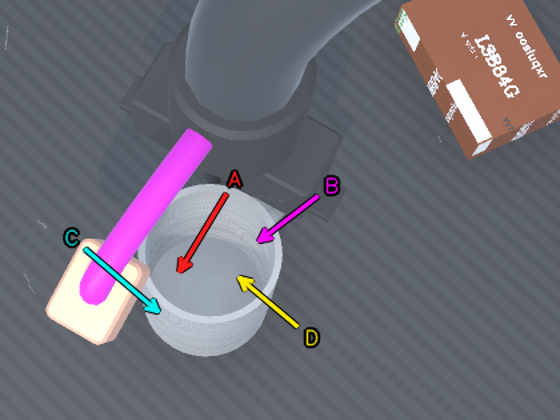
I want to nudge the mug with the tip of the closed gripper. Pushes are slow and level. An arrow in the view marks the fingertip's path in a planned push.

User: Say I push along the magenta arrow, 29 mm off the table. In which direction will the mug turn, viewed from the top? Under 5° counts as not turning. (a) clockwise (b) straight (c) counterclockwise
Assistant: b

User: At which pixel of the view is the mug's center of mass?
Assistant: (215, 268)

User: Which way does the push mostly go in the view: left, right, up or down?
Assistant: left

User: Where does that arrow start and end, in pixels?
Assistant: From (316, 196) to (259, 240)
